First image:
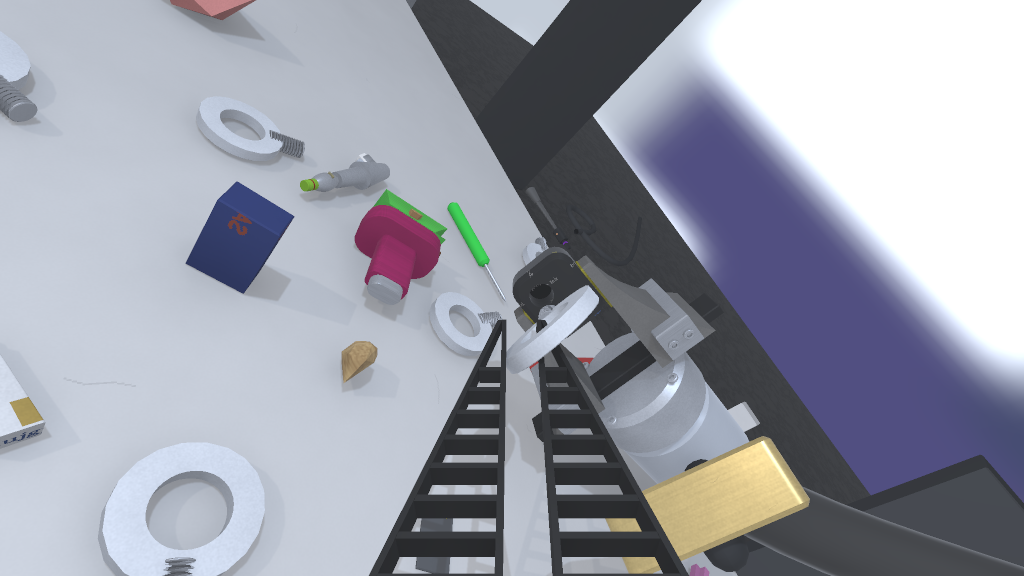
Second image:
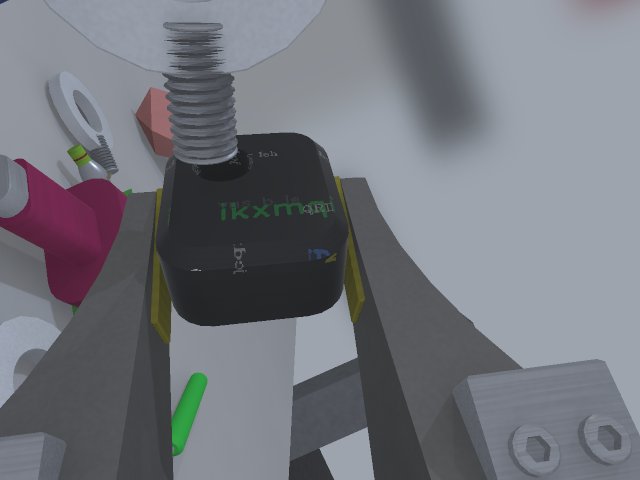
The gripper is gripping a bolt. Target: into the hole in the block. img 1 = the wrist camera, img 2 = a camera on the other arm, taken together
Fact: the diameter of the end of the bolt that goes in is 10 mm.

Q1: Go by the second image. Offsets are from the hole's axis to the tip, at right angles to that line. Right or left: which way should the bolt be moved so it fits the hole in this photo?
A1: right
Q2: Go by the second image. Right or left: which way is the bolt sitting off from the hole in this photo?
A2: left
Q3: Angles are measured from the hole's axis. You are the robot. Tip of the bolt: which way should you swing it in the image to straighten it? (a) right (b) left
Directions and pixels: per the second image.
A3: a
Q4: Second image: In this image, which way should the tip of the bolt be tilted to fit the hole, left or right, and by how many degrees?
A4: Right, 3 degrees
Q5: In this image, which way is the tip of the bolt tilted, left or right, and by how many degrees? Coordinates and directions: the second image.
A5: Left, 3 degrees
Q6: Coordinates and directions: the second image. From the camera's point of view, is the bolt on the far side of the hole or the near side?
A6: The near side
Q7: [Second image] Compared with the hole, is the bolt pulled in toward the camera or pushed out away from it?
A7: Pulled in
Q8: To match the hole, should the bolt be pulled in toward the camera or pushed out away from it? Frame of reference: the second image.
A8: Pushed out
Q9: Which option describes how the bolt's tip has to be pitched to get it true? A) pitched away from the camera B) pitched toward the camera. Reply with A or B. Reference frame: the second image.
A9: A
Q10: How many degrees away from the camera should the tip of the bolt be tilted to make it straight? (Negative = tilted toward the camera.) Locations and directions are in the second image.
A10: 11°
